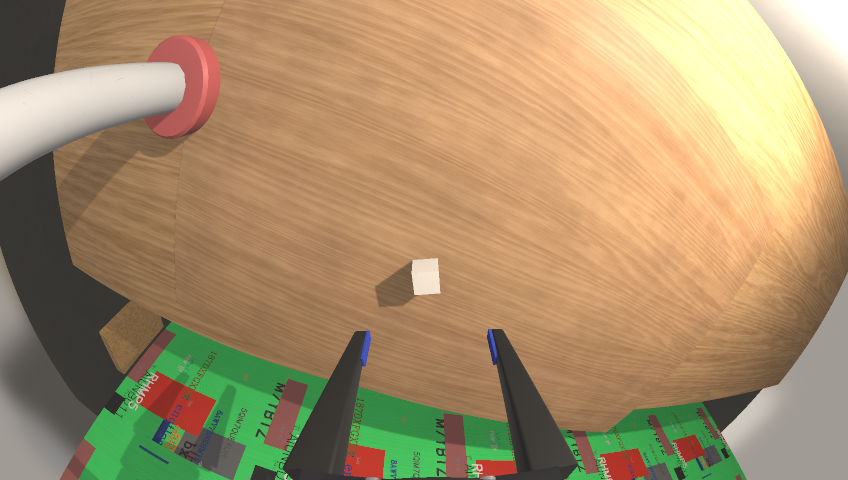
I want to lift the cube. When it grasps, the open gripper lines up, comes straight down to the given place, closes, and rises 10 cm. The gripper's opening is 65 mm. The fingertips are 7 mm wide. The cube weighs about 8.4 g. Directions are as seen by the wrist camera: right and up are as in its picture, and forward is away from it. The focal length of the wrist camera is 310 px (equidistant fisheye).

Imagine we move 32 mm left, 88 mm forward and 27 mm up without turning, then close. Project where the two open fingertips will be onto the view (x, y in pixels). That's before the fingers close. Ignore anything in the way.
[350, 271] and [427, 270]

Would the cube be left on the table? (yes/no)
yes

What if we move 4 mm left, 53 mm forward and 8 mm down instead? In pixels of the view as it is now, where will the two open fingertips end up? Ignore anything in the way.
[377, 323] and [466, 322]

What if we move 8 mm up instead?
[370, 320] and [487, 318]
